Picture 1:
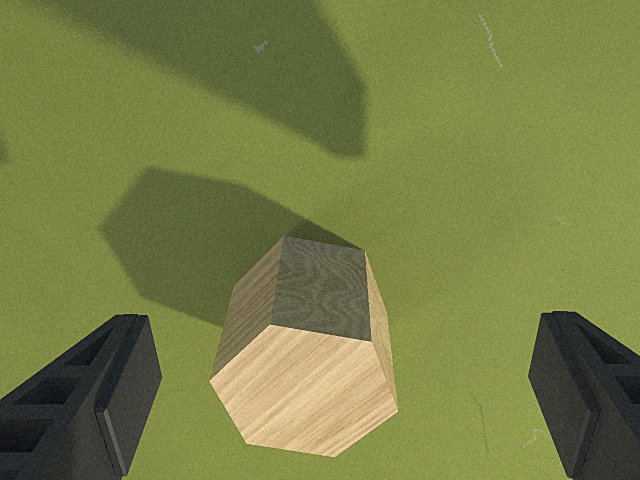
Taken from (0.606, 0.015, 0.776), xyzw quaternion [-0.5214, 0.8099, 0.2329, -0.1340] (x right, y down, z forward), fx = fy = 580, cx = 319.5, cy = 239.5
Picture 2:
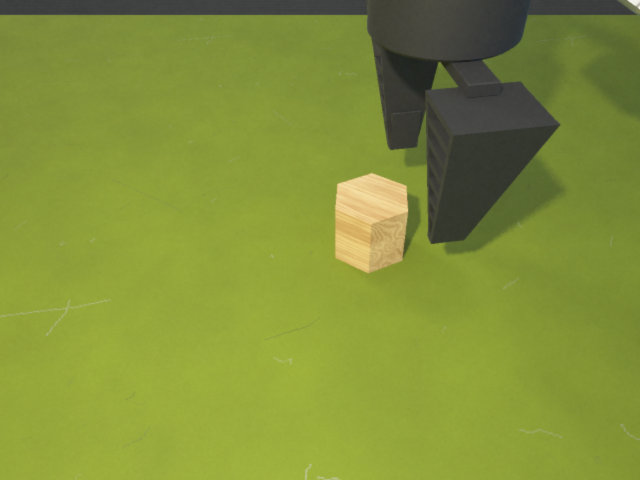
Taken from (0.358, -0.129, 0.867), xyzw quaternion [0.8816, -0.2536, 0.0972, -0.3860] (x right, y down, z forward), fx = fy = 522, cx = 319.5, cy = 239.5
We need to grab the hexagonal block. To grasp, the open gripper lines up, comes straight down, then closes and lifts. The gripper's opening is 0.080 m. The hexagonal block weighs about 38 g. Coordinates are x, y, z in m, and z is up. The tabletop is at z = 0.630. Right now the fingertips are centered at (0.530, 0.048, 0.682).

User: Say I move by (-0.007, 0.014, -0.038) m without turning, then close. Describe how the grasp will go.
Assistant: It's held firmly, and lifts cleanly.

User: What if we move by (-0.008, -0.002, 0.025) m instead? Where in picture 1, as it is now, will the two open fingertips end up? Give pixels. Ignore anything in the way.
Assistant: (156, 467) and (600, 468)

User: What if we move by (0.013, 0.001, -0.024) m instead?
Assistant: (150, 244) and (487, 240)

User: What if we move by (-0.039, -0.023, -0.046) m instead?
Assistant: (329, 310) and (597, 308)
